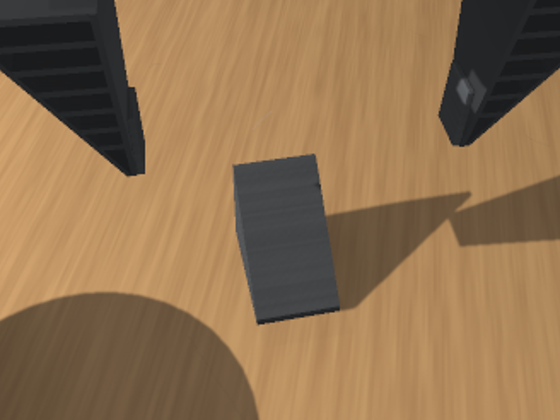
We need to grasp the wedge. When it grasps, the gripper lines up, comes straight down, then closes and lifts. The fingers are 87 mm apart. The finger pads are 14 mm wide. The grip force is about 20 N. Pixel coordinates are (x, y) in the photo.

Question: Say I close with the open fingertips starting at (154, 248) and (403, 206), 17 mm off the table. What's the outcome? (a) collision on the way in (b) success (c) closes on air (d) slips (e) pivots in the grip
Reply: b
